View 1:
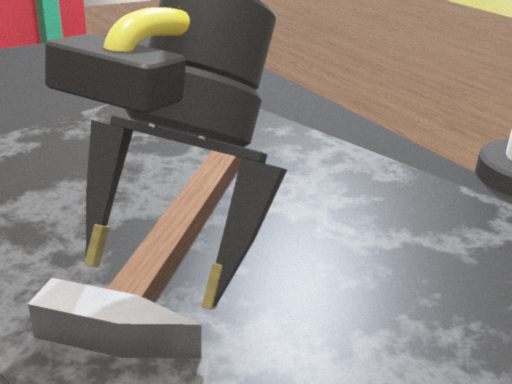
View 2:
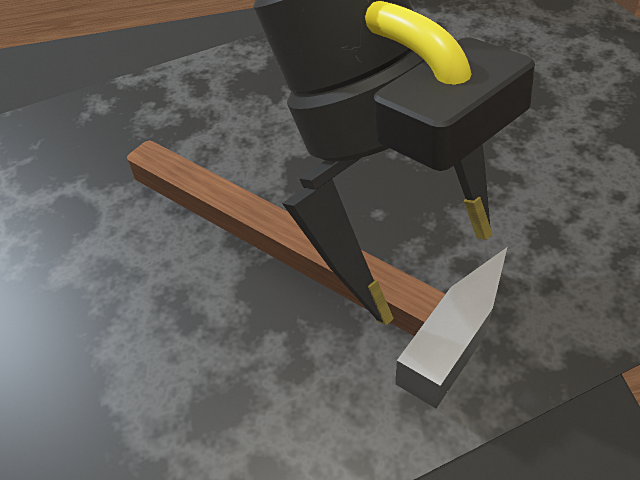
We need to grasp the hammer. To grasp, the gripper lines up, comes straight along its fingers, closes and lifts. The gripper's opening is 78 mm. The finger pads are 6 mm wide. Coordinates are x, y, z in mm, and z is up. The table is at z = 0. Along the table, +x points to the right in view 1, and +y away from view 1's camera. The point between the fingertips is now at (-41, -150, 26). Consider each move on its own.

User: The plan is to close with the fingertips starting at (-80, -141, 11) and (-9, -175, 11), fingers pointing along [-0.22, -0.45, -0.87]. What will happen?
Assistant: It's held firmly, and lifts cleanly.

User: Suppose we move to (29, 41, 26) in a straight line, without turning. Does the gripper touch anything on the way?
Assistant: No

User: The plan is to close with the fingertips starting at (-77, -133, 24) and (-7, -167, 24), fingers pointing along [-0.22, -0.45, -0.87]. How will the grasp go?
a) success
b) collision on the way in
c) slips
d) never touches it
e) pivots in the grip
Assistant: d
